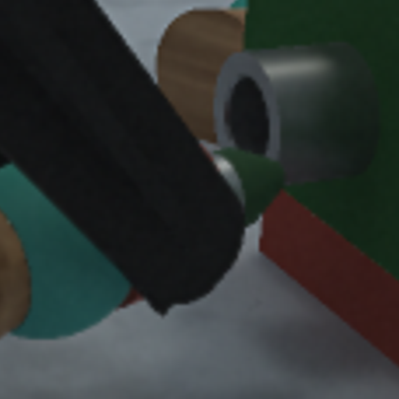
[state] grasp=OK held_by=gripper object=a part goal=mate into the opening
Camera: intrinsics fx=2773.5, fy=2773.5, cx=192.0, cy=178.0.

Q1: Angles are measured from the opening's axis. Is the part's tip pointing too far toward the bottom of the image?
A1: No

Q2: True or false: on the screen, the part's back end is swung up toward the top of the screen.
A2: False

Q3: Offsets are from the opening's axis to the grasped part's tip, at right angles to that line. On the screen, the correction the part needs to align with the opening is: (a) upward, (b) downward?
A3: (a) upward

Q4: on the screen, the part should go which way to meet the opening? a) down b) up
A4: b

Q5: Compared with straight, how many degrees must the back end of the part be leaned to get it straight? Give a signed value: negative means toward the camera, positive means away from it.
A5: +8°

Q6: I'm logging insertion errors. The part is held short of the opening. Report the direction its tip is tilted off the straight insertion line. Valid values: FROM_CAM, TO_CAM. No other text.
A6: FROM_CAM

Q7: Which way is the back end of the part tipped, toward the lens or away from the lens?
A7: Toward the lens

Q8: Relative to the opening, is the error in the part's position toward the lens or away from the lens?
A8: Toward the lens

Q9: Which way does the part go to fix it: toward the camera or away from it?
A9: Away from the camera, 10 mm.

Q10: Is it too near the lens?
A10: Yes
